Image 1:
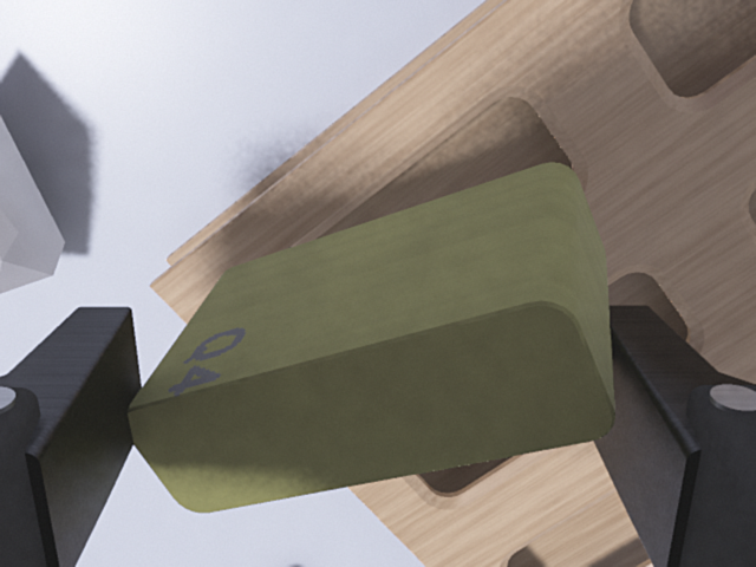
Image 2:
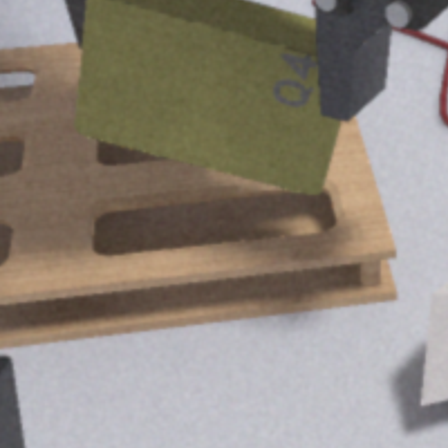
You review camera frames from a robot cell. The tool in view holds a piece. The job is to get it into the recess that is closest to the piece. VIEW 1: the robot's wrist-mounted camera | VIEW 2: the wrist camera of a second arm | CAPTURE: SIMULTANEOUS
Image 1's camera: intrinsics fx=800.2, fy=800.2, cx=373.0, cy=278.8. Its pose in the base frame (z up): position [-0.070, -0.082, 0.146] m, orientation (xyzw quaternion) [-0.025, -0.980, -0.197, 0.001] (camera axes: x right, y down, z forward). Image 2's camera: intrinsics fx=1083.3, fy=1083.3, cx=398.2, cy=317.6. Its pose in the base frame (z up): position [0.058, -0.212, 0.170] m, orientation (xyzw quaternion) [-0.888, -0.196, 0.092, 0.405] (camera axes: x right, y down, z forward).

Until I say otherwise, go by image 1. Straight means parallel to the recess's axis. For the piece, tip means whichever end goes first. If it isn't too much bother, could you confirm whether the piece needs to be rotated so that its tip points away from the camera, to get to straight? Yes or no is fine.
Yes

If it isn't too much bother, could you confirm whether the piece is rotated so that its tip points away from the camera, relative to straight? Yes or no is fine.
No

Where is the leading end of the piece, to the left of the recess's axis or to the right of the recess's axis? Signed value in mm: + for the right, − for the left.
-2

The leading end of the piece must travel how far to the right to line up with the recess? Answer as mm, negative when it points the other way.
2

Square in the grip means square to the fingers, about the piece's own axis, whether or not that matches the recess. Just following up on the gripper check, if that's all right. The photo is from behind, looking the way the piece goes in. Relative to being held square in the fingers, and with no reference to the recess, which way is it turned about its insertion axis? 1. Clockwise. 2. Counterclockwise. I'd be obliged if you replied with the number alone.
2

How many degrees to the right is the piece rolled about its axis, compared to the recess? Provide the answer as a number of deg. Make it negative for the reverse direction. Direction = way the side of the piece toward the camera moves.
14

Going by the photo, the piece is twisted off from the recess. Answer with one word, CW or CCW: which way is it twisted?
CW

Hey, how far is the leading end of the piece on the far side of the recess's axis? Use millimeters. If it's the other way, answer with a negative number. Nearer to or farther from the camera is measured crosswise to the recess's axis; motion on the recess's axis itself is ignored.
-4
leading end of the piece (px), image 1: (400, 271)
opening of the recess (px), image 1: (411, 241)
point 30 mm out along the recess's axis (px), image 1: (423, 315)
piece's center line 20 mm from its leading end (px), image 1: (370, 353)
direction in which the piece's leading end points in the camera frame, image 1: [0.21, -0.52, 0.83]
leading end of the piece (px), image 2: (205, 146)
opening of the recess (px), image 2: (214, 214)
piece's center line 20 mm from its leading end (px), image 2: (219, 68)
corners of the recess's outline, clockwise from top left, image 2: (92, 204), (327, 179), (339, 225), (90, 253)
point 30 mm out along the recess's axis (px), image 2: (198, 106)
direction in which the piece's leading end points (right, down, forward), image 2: [-0.27, 0.75, 0.60]
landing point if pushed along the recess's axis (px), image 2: (216, 225)
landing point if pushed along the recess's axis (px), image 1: (394, 223)

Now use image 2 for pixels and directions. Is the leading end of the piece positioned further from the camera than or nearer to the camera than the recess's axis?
nearer

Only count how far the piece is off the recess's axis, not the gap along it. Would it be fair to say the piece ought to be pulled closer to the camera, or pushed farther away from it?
pushed
